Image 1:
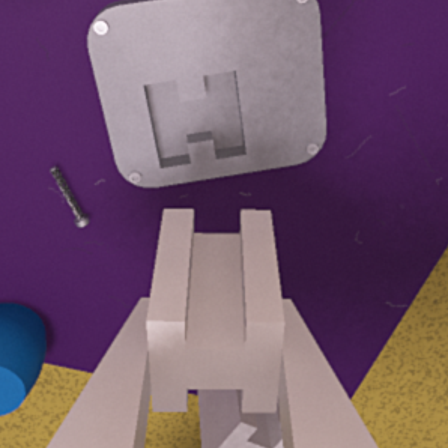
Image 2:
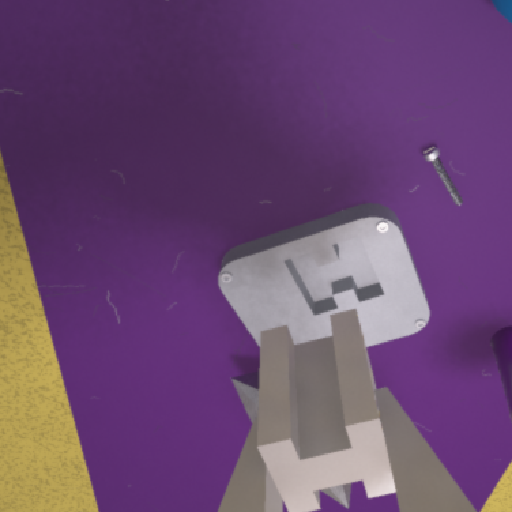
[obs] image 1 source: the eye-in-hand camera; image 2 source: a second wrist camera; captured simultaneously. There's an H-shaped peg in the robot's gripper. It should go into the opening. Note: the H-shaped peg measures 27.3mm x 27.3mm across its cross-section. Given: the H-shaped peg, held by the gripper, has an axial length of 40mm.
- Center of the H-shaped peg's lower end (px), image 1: (216, 251)
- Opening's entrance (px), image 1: (196, 121)
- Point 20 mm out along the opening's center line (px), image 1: (200, 144)
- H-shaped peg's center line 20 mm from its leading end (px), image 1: (215, 304)
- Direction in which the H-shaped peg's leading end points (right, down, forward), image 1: [0.00, -0.51, 0.86]
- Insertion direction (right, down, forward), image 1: [-0.09, -0.44, 0.89]
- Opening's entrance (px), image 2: (335, 278)
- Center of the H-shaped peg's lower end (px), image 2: (319, 355)
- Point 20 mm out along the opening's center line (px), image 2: (337, 313)
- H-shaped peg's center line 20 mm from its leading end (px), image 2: (325, 406)
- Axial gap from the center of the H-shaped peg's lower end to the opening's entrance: 54.6 mm
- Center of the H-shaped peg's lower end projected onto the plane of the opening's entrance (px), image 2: (319, 245)
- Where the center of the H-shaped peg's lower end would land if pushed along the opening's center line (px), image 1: (204, 165)

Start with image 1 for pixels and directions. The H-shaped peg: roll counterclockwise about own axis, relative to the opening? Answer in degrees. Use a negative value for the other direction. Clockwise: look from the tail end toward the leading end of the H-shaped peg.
-8

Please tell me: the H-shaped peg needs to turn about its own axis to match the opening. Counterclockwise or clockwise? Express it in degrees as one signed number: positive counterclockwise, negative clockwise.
8

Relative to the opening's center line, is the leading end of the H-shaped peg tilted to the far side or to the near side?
Near side

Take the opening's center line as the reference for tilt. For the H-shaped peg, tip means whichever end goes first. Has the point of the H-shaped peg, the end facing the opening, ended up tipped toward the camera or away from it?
Toward the camera

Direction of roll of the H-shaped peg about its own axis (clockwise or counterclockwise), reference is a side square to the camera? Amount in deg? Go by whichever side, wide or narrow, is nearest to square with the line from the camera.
0°

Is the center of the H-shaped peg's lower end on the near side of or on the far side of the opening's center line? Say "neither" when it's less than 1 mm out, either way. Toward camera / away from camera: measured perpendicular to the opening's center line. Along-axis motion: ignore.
Far side
